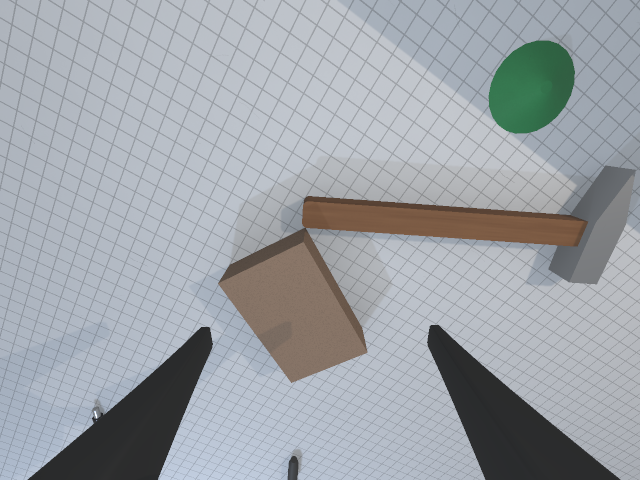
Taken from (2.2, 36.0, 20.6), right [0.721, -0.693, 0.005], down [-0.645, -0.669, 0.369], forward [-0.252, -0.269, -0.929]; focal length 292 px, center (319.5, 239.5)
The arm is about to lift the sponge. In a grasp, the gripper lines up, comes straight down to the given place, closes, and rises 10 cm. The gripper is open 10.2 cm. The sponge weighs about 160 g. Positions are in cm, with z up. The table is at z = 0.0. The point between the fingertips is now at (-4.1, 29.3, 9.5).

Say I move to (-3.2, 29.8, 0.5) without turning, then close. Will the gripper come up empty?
Yes

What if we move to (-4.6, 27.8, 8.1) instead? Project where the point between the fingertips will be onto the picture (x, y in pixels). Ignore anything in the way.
(332, 338)

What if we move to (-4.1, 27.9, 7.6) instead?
(337, 326)

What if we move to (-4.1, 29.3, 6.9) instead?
(319, 303)

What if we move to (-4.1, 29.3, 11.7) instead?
(320, 371)
